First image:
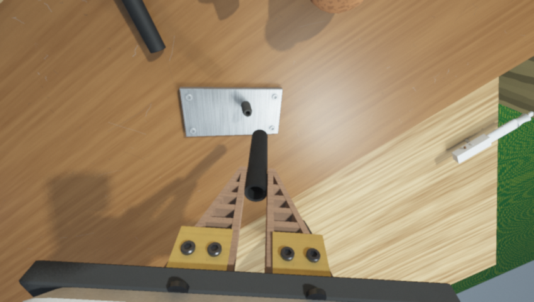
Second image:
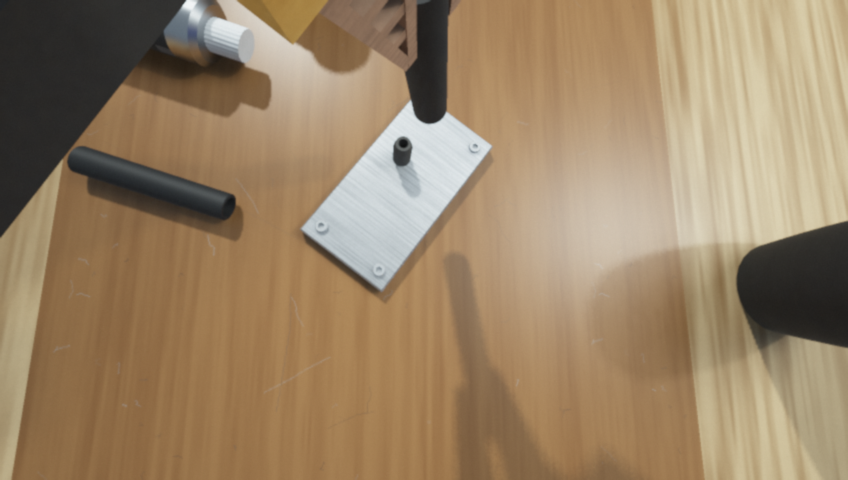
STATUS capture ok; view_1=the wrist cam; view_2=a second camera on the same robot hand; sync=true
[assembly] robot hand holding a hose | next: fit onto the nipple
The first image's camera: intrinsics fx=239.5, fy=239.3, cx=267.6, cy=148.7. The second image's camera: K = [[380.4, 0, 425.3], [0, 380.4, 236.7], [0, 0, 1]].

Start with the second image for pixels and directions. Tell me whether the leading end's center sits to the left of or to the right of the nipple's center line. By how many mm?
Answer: Right, 6.1 mm

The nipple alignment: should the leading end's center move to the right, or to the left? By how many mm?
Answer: Left, 6.1 mm

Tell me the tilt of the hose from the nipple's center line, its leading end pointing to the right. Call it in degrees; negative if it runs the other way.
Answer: 8

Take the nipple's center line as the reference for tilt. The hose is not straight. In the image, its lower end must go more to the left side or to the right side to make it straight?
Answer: left

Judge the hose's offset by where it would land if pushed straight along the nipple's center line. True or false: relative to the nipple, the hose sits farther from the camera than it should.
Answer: True

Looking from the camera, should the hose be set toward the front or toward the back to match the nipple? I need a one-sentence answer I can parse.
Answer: It should be set toward the front.

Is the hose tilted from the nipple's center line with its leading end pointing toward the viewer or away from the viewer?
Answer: Away

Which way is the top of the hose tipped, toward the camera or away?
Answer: toward
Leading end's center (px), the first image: [259, 136]
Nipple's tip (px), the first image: [247, 113]
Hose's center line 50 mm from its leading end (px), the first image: [255, 189]
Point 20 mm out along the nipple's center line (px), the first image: [251, 127]
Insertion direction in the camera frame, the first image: [-0.18, -0.55, 0.81]
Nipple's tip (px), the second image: [403, 143]
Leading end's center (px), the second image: [430, 107]
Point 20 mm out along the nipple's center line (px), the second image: [406, 115]
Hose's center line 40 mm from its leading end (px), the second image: [421, 22]
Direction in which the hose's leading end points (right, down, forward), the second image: [0.05, 0.04, 1.00]
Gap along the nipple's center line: 23.1 mm
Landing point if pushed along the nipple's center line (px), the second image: [422, 141]
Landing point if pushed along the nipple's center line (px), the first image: [254, 119]

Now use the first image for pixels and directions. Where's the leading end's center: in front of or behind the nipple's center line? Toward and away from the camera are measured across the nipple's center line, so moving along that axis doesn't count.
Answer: Behind

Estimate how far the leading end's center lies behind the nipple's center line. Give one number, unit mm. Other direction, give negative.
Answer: 5.6
